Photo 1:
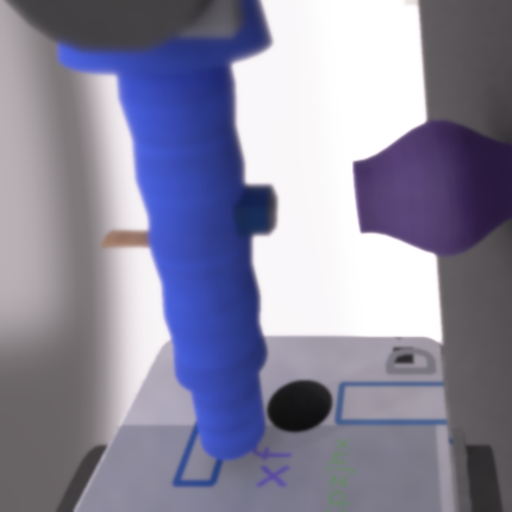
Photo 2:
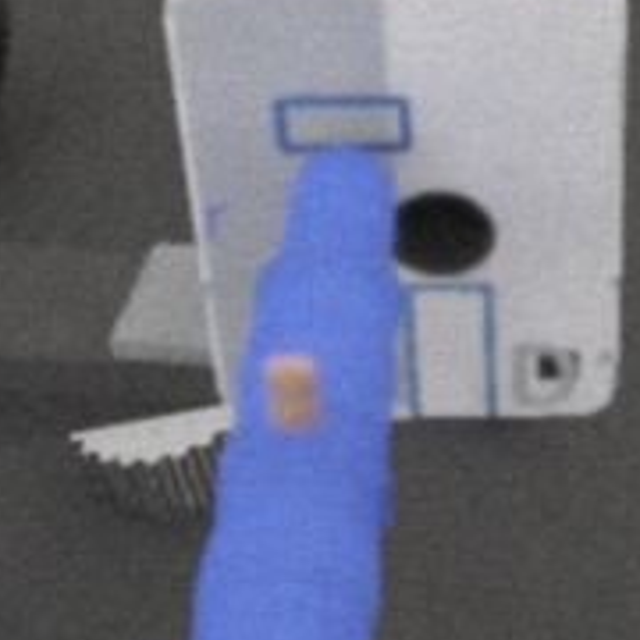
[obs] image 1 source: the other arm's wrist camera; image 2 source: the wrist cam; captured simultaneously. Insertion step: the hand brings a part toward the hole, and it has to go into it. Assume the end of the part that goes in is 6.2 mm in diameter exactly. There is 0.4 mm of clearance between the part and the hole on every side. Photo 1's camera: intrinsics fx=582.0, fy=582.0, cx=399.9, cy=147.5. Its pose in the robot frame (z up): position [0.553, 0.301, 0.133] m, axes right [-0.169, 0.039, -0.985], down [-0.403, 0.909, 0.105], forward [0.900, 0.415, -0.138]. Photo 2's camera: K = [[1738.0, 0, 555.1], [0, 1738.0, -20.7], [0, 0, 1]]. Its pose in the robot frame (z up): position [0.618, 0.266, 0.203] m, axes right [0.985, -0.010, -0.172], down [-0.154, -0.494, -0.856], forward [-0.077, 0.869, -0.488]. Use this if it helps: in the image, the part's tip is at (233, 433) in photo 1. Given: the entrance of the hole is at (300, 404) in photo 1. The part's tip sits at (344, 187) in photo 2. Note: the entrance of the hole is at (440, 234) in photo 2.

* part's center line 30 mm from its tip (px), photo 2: (286, 609)

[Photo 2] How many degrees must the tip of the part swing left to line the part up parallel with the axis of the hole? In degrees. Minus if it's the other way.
0
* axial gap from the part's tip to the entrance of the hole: 2.1 mm
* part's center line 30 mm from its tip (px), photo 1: (190, 158)
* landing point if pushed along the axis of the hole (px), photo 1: (236, 448)

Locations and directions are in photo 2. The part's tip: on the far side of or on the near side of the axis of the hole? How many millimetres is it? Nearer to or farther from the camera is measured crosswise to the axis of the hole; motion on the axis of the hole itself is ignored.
near side, 4.8 mm
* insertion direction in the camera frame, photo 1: [0.00, 0.91, 0.41]
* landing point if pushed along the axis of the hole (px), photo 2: (347, 165)
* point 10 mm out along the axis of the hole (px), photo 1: (293, 332)
